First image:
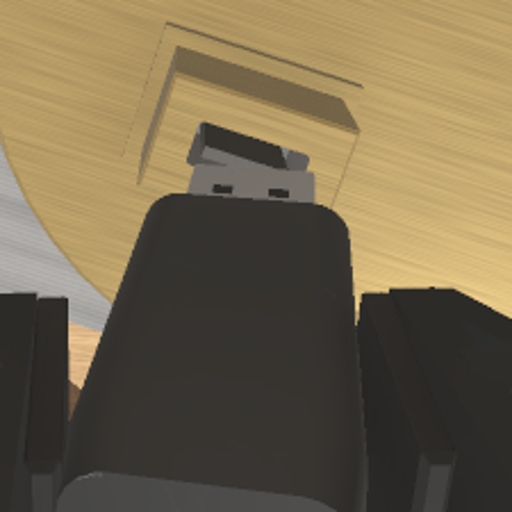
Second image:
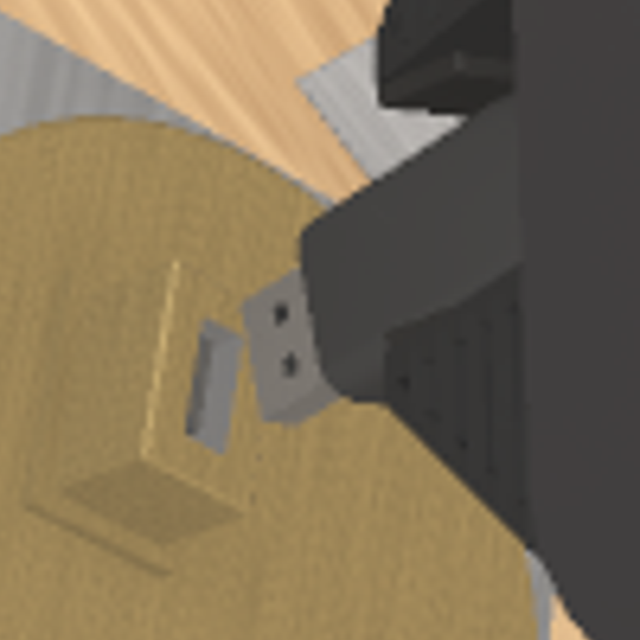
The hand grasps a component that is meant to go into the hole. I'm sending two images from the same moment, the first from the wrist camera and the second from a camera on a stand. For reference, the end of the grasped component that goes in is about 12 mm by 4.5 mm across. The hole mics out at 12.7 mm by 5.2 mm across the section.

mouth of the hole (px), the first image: (247, 160)
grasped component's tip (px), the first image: (253, 187)
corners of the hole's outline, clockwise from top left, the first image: (199, 120), (311, 156), (295, 199), (184, 163)
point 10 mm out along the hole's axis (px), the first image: (253, 194)
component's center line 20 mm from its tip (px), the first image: (238, 293)
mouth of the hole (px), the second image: (214, 385)
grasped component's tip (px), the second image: (267, 365)
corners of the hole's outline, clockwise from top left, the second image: (203, 315), (243, 337), (225, 456), (183, 434)
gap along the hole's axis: 7.7 mm
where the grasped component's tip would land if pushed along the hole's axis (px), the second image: (212, 386)
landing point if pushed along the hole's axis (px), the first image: (248, 161)
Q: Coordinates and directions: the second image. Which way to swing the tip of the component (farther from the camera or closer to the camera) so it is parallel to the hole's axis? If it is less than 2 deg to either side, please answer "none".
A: none
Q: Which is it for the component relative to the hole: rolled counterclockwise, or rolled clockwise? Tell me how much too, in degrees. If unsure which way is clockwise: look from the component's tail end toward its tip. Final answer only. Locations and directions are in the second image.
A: 17 deg counterclockwise
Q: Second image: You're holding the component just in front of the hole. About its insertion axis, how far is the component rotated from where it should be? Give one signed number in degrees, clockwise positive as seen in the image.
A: -17°
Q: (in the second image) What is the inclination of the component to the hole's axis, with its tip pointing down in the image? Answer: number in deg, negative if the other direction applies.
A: 8
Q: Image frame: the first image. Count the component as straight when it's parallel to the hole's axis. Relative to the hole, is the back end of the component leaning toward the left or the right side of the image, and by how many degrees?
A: Toward the left side, 8 degrees
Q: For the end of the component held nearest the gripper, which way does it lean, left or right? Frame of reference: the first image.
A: left
